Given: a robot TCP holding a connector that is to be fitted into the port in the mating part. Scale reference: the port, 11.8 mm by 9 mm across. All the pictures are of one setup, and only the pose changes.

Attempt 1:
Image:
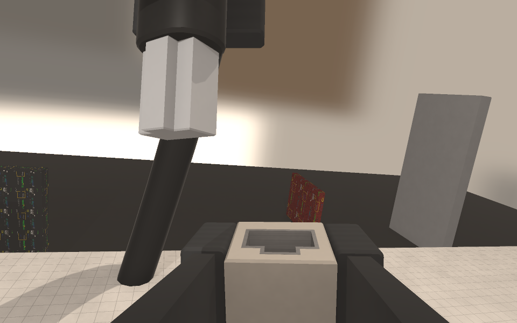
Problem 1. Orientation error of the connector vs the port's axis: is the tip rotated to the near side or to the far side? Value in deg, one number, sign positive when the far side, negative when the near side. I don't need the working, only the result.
-15
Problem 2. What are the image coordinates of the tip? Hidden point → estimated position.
[177, 135]
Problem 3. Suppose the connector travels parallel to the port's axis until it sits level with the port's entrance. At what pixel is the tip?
[183, 239]
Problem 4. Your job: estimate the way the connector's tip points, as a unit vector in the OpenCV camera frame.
[-0.02, 1.00, -0.10]

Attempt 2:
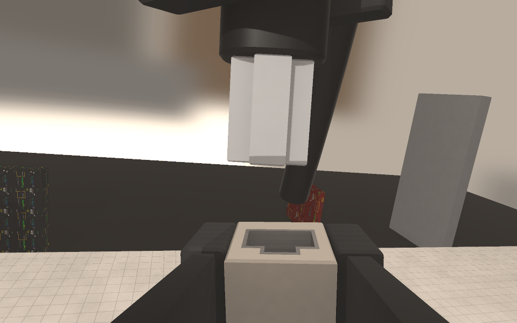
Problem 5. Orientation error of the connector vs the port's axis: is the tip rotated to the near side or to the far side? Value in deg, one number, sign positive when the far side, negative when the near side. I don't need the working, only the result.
-4
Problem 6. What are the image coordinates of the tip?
[266, 161]
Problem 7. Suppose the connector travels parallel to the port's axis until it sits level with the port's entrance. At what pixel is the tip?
[267, 253]
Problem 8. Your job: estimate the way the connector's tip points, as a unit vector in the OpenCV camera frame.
[-0.05, 0.99, 0.11]

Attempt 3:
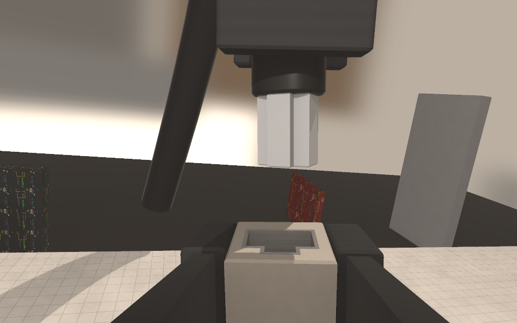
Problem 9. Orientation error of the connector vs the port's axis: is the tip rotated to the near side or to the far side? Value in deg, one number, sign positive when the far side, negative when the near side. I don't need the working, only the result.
-4
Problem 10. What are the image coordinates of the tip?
[287, 164]
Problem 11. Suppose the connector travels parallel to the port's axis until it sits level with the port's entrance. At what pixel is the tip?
[287, 211]
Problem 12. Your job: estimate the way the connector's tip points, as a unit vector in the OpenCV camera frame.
[0.01, 0.99, 0.10]

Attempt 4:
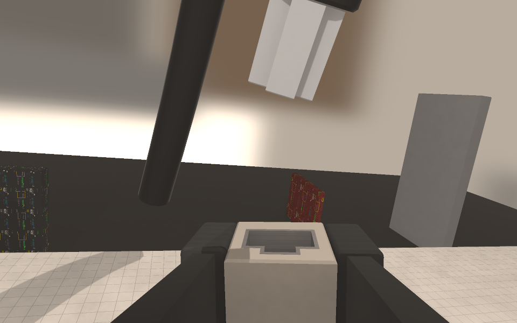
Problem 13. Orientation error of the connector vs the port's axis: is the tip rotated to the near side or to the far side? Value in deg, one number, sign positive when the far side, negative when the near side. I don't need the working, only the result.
18
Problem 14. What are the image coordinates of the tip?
[280, 87]
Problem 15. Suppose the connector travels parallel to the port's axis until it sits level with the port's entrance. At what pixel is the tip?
[280, 227]
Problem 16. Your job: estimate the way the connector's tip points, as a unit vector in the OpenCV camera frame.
[-0.27, 0.84, 0.48]

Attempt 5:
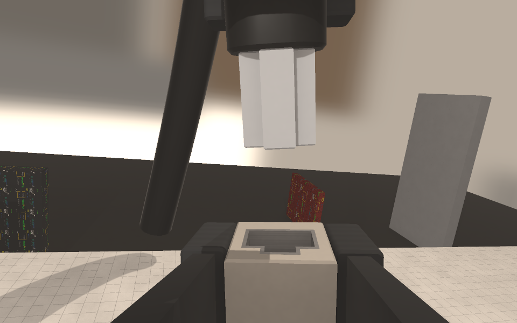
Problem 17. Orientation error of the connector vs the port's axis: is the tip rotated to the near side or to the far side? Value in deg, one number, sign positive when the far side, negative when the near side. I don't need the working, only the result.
3
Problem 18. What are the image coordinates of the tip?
[279, 143]
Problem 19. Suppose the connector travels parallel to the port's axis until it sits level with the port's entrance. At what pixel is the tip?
[279, 238]
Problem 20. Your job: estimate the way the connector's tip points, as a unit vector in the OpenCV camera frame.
[0.05, 0.97, 0.22]

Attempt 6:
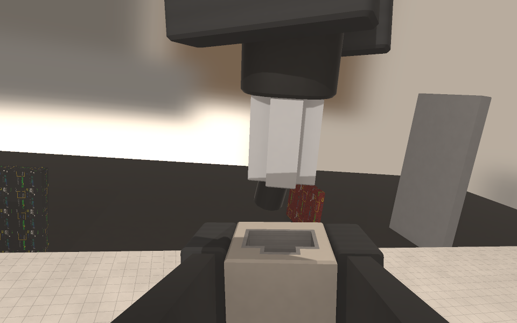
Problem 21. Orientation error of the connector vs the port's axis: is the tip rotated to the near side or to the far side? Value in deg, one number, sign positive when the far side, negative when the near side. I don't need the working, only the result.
9
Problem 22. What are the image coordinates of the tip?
[281, 176]
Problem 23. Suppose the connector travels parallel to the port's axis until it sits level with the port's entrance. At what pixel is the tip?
[281, 232]
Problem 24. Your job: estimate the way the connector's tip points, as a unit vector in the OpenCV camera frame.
[-0.05, 0.94, 0.33]

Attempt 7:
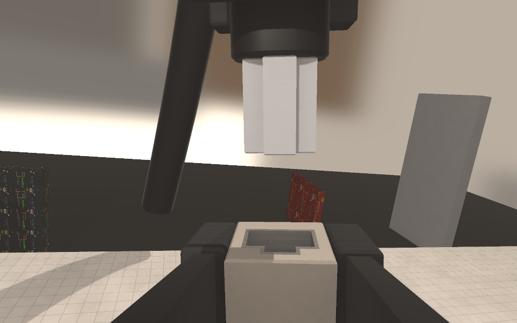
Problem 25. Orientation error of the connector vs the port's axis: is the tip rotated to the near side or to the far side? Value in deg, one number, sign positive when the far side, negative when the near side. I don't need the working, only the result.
0
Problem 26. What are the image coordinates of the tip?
[279, 150]
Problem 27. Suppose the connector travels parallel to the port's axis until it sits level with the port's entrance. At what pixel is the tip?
[279, 238]
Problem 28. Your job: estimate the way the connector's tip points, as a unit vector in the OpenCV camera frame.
[0.01, 0.98, 0.18]

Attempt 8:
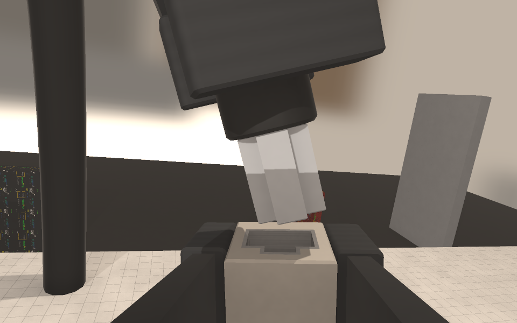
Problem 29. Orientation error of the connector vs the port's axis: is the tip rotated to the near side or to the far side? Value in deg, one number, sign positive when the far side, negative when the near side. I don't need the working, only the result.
0
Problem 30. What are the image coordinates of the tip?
[291, 211]
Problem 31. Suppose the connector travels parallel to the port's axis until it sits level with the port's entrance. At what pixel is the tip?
[291, 238]
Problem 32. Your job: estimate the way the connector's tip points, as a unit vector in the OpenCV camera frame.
[0.24, 0.96, 0.15]
